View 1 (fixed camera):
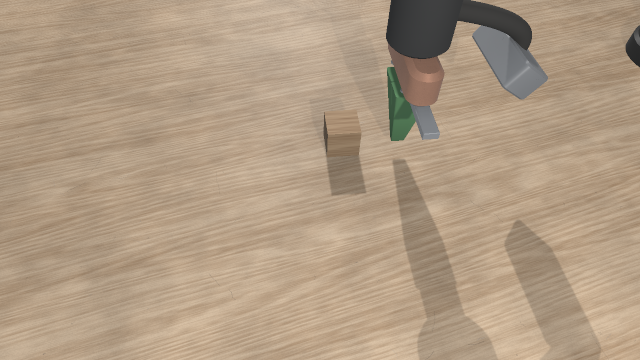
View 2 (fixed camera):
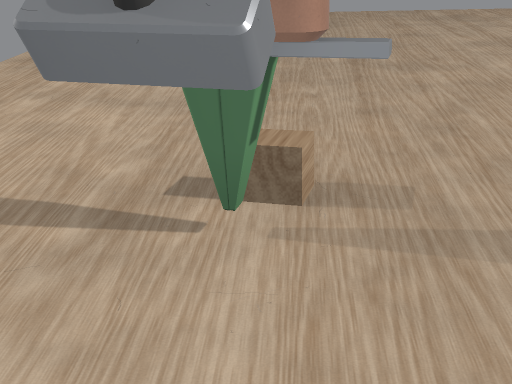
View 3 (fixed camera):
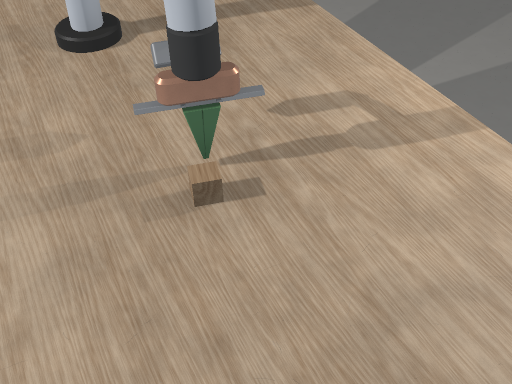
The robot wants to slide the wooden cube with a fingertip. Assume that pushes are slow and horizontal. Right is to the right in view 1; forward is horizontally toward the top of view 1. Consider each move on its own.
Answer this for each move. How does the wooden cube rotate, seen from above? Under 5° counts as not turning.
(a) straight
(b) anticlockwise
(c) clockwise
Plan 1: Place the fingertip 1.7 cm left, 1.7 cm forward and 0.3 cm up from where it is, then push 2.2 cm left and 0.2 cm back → b
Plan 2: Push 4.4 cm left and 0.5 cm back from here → c
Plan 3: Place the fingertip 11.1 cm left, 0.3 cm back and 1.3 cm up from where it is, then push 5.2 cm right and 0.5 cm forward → a
